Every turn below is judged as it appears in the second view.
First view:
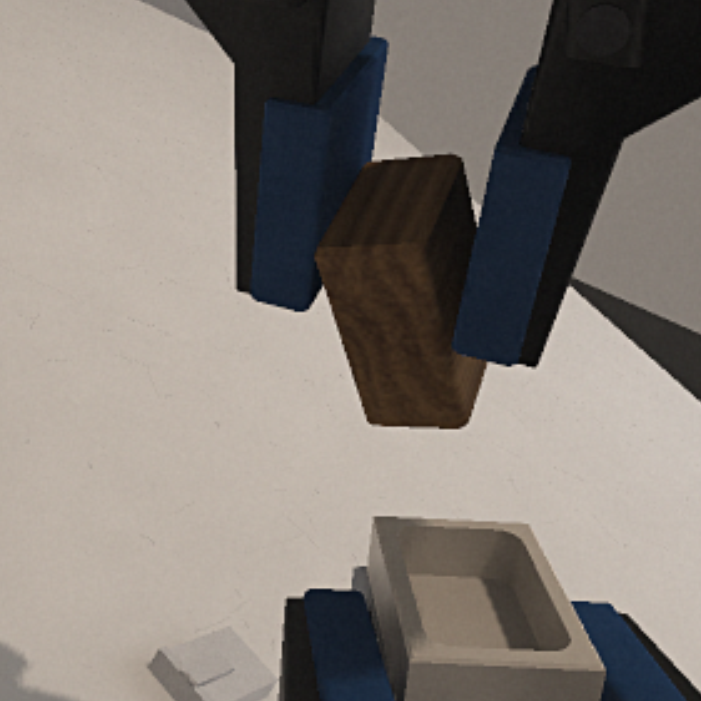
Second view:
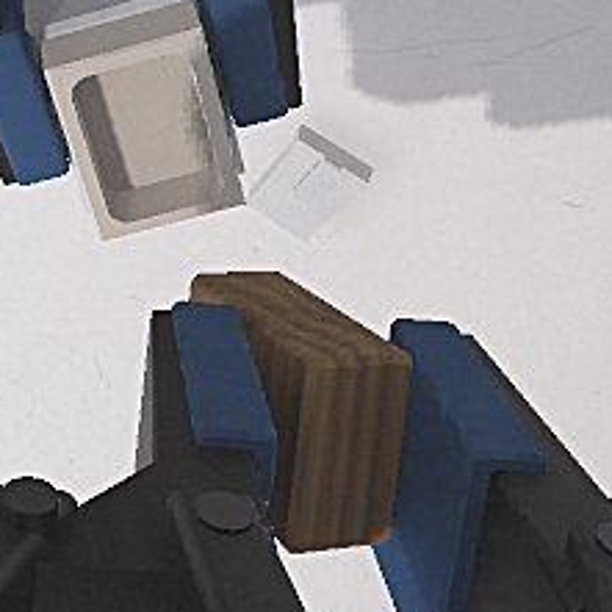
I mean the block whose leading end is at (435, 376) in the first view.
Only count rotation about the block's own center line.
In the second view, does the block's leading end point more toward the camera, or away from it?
Away
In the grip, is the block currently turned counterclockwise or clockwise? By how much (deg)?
1 degree clockwise
